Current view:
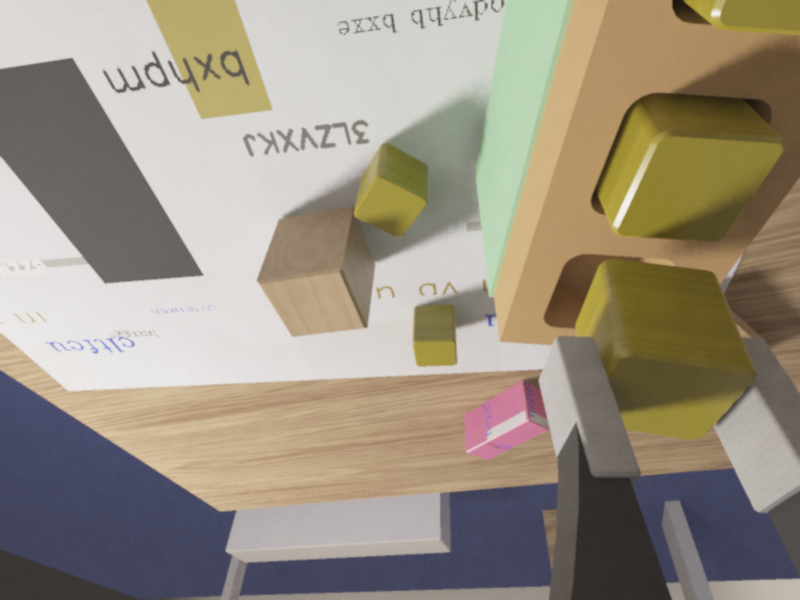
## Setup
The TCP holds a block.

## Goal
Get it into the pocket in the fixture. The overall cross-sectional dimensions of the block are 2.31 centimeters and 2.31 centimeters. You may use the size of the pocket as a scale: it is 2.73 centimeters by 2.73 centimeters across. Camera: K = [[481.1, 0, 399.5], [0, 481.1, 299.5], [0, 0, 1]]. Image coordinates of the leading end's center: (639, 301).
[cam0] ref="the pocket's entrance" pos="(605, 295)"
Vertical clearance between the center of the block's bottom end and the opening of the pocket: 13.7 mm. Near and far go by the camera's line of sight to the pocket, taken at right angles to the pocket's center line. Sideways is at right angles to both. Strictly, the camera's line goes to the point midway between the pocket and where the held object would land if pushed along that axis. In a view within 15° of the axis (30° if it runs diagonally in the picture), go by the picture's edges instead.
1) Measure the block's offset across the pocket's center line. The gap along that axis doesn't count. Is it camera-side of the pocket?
Yes.
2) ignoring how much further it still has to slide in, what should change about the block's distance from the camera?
make it farther
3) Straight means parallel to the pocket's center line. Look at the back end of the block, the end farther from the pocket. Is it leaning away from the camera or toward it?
Toward it
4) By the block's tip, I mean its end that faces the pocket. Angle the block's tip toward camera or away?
toward
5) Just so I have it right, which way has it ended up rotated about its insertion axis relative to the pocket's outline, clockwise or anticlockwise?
Anticlockwise
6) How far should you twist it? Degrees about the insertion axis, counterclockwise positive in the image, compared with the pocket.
-2
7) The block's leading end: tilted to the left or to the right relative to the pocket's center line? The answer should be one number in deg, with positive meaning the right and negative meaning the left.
6
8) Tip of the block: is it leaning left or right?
Right.
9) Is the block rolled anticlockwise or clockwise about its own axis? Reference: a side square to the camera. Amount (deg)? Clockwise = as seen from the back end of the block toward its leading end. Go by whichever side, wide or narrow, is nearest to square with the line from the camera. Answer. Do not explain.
clockwise, 28 deg
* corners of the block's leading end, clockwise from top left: (604, 258), (714, 271), (671, 340), (576, 327)
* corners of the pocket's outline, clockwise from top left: (568, 252), (682, 260), (636, 333), (539, 326)
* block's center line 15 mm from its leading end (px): (651, 353)
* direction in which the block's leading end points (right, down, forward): [0.19, -0.69, 0.70]
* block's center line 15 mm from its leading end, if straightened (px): (662, 356)
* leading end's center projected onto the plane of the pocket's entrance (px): (623, 260)
